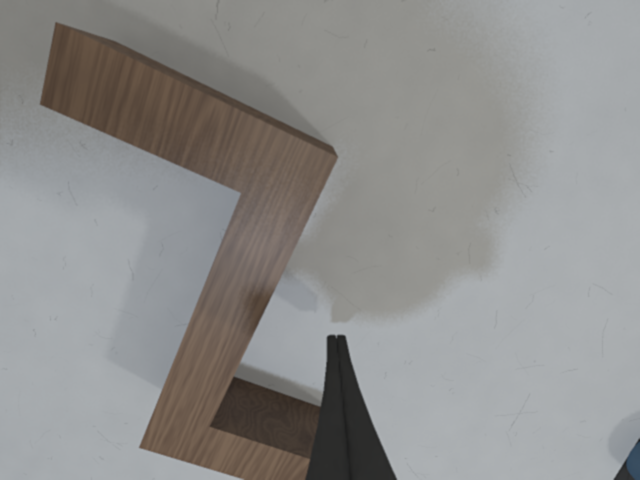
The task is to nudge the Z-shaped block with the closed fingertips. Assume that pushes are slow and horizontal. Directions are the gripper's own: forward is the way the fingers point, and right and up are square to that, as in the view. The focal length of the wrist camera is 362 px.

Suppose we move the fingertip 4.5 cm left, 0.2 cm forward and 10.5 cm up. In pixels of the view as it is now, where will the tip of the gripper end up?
(215, 99)

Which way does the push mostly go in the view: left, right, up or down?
up

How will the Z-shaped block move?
It slides, and turns counterclockwise by about 20° (seen from above).

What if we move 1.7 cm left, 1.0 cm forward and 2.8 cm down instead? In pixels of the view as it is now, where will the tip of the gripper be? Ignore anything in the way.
(300, 374)
